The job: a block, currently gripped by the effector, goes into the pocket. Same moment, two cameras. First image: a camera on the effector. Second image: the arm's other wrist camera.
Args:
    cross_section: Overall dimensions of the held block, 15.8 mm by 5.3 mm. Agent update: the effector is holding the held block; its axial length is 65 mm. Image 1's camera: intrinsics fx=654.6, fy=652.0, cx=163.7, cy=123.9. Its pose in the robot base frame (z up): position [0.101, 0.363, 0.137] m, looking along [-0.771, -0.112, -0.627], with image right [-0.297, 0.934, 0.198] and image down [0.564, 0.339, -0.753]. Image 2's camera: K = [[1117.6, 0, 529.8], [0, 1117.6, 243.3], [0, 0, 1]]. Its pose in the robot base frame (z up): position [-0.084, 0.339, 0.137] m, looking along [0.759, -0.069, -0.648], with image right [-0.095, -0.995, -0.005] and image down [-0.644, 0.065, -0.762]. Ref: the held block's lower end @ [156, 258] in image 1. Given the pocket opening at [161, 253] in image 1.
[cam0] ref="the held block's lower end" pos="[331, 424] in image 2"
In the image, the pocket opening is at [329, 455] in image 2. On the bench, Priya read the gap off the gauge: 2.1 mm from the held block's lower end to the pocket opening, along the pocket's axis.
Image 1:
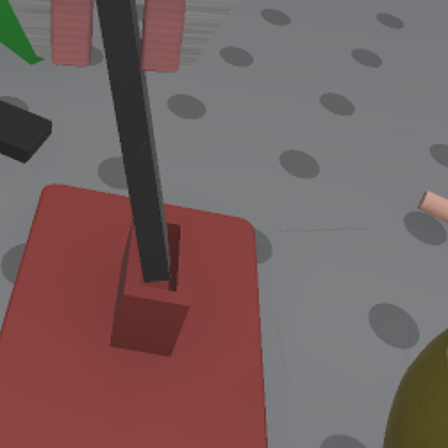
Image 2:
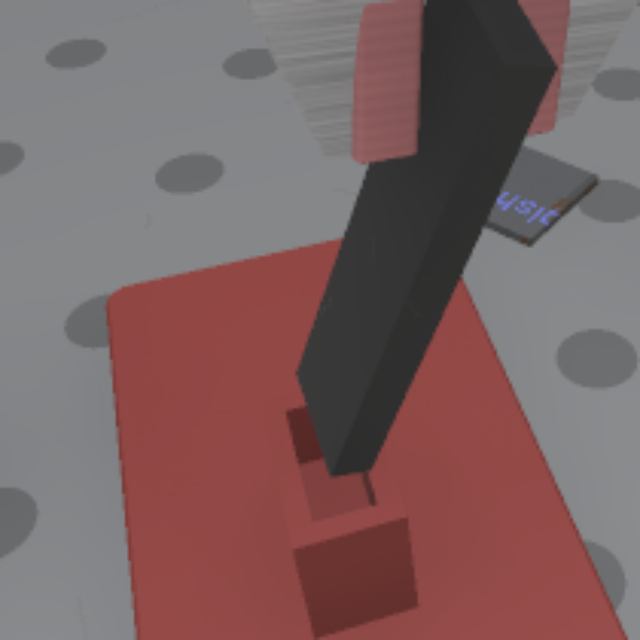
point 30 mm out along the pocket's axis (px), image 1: [192, 153]
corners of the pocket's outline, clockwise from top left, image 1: [146, 218], [180, 225], [176, 291], [139, 285]
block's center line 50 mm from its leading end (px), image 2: [450, 127]
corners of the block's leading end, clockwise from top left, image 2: [301, 380], [329, 377], [362, 470], [332, 474]
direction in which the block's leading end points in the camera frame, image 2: [-0.35, 0.68, 0.64]
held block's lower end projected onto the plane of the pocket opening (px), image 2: [333, 435]
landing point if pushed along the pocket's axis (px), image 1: [154, 264]

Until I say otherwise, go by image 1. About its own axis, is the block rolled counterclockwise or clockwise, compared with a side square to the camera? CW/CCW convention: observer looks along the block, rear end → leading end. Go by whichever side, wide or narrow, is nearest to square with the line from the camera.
clockwise

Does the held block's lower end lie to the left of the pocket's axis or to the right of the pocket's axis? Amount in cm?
left, 0.1 cm

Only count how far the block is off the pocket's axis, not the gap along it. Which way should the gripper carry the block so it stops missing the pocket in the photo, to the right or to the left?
It should carry it to the right.

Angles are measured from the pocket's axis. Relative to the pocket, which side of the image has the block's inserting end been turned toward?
Right

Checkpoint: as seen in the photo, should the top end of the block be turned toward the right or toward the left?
right

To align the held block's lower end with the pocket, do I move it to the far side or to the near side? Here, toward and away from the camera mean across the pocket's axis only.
far side

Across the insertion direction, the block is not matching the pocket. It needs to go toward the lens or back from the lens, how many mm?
Back from the lens, 3 mm.

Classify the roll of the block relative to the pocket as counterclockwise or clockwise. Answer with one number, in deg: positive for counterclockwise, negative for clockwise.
5.0

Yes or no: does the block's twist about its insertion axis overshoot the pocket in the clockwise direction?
No

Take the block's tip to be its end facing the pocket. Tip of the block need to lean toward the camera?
No
